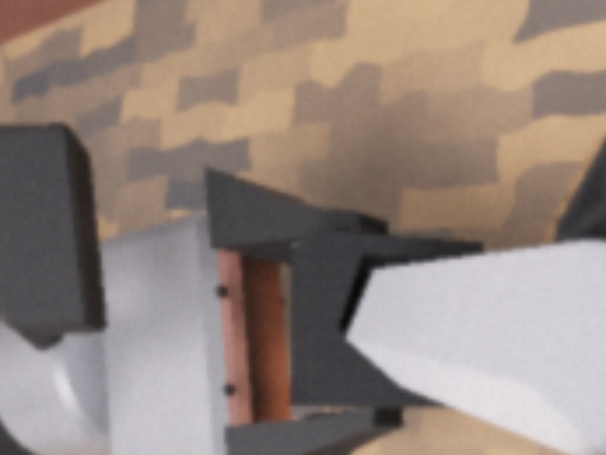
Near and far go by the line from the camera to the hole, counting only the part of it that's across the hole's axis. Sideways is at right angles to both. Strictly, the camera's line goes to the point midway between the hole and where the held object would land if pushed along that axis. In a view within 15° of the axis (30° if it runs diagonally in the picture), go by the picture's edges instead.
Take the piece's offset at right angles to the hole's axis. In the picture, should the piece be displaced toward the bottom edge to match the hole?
No
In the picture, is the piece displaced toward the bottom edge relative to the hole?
Yes
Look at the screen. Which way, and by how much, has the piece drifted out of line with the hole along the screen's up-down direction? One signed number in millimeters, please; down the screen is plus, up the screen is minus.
+5 mm
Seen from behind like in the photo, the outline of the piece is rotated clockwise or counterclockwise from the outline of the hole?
clockwise
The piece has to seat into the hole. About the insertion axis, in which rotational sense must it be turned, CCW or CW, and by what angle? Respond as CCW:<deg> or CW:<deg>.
CCW:3
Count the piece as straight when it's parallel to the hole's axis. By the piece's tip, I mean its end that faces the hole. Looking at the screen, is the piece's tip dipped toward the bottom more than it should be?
No
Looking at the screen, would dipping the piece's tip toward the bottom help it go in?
Yes
